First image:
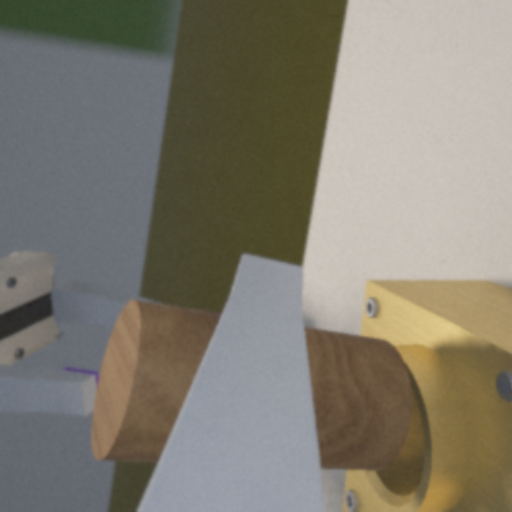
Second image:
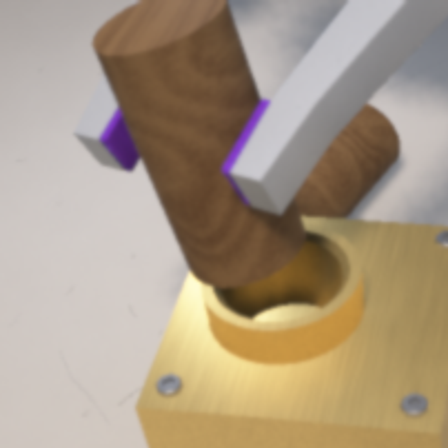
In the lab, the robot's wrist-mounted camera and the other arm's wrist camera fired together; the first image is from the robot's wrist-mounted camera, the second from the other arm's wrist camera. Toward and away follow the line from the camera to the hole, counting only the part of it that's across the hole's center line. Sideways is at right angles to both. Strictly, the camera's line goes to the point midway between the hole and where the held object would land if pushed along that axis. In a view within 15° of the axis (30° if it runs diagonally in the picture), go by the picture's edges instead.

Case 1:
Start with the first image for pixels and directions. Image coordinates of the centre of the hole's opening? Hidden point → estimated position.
(385, 428)
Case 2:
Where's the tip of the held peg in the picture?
(374, 401)
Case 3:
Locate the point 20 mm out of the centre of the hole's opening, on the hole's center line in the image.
(296, 439)
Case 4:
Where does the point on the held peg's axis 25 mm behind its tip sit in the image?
(261, 390)
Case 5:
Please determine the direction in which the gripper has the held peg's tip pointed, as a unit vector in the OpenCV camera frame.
[0.86, 0.28, 0.43]
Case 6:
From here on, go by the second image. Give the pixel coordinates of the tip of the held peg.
(246, 247)
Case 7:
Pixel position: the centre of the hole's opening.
(280, 273)
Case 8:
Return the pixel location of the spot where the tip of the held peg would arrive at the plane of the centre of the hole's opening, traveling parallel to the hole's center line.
(250, 265)
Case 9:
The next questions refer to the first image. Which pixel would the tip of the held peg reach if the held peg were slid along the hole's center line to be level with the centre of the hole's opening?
(393, 399)
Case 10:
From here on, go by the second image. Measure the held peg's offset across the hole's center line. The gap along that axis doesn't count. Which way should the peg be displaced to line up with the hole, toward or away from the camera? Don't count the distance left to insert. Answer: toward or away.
toward
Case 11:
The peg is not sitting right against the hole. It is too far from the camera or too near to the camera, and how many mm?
Too far from the camera, by 4.1 mm.
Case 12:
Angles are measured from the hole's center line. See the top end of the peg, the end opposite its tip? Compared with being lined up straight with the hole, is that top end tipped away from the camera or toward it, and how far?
Away from the camera, 5 degrees.
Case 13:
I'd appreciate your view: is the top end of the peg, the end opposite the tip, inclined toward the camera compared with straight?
No
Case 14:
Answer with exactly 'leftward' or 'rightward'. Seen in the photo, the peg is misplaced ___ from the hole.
leftward
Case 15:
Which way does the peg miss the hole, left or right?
left
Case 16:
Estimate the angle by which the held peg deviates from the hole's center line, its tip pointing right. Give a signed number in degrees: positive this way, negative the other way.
9
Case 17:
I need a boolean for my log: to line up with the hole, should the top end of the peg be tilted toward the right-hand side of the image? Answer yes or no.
yes
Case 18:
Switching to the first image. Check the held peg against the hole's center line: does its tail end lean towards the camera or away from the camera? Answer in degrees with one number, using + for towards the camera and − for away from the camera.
6
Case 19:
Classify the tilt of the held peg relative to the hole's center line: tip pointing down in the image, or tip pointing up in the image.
down
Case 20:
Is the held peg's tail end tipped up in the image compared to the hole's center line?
yes
